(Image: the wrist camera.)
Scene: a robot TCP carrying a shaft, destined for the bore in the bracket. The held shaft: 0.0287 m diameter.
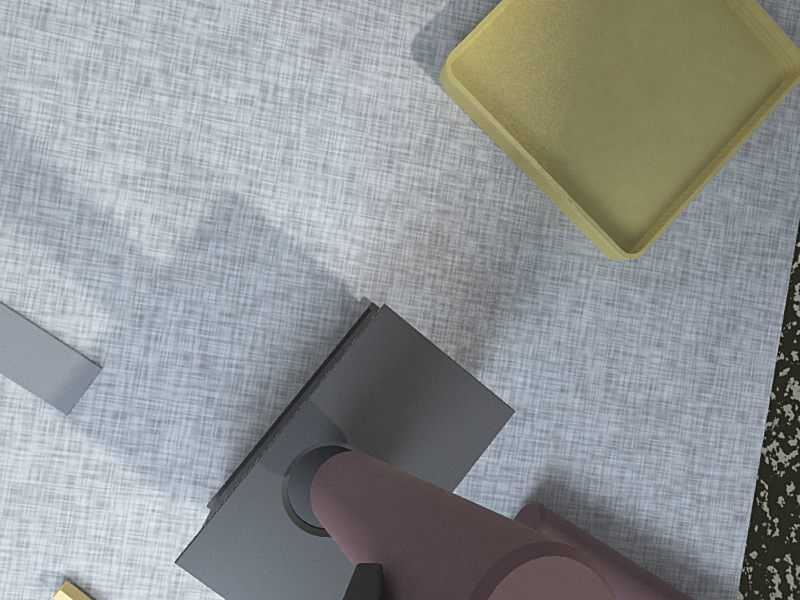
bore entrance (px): (330, 489)
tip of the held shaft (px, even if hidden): (348, 491)
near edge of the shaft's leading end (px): (345, 455)
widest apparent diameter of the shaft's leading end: 74 px
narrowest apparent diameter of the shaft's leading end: 67 px
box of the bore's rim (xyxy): [286, 446, 373, 532]
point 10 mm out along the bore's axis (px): (330, 498)
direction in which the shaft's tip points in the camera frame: [-0.32, 0.14, 0.94]
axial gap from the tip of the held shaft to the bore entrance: 13 mm
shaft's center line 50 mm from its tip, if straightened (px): (356, 555)
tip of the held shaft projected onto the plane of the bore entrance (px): (347, 479)

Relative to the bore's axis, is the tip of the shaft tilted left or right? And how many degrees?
left, 12°

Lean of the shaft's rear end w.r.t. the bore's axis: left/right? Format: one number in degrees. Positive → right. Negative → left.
12

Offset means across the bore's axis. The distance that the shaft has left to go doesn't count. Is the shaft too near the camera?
Yes

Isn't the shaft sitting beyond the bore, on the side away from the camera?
No

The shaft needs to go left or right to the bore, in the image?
Left

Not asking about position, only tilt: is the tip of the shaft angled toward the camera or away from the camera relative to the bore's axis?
away

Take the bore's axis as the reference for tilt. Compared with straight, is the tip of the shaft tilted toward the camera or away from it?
The tip is tilted 8° away from the camera.
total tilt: 14°
